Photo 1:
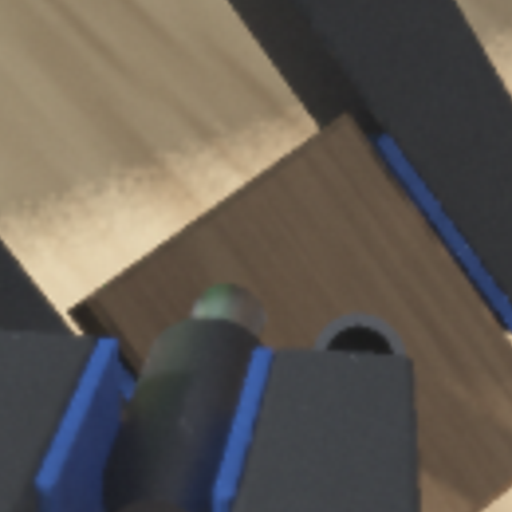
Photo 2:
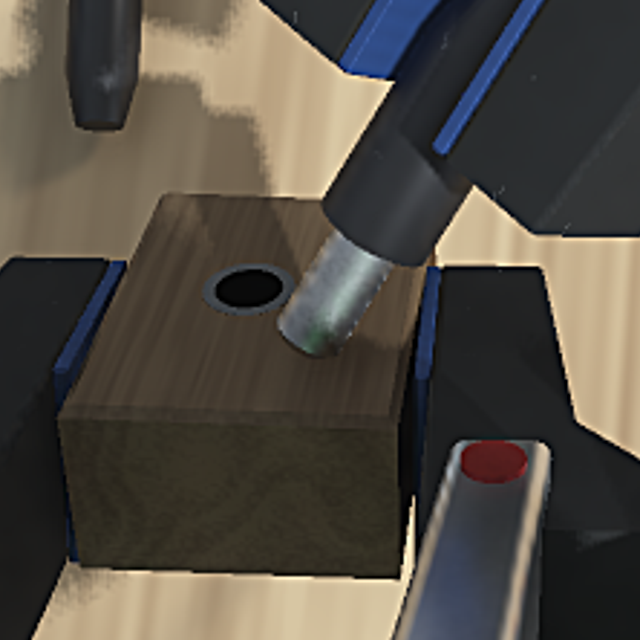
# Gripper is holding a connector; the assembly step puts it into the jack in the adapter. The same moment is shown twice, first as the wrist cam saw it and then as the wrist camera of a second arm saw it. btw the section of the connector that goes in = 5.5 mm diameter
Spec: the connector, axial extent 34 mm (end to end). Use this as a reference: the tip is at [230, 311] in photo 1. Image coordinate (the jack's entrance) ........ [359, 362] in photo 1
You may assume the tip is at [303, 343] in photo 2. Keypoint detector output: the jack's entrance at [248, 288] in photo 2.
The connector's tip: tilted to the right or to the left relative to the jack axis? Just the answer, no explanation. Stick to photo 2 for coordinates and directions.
Left
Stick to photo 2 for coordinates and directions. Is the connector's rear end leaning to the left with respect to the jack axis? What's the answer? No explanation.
No
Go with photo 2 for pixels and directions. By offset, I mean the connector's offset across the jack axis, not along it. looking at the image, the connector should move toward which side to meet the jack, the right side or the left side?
the left side
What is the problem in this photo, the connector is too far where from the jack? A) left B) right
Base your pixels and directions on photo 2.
B
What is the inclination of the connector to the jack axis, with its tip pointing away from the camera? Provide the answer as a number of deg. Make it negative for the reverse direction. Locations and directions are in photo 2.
-7
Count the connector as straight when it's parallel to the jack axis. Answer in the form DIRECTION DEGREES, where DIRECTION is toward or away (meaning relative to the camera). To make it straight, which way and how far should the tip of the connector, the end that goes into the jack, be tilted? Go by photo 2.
away 7
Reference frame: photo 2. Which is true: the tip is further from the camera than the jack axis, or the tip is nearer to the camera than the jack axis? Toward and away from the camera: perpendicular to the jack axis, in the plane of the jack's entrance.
Nearer
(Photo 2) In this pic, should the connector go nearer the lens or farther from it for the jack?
Farther
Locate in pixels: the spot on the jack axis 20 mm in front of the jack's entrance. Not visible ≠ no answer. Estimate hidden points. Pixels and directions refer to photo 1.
[423, 350]
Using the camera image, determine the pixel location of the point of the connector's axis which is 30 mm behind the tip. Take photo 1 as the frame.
[166, 507]
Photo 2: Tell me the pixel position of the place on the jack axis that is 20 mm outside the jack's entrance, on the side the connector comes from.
[232, 76]
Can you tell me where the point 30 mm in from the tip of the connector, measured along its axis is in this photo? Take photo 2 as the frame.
[502, 24]
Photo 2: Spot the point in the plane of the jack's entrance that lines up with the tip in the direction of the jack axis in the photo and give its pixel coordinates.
[303, 358]
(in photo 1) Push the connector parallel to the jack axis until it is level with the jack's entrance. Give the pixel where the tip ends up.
[227, 312]
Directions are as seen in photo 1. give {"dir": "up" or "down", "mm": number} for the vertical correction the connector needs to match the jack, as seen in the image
{"dir": "down", "mm": 3.7}
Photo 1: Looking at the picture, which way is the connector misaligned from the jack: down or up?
Up
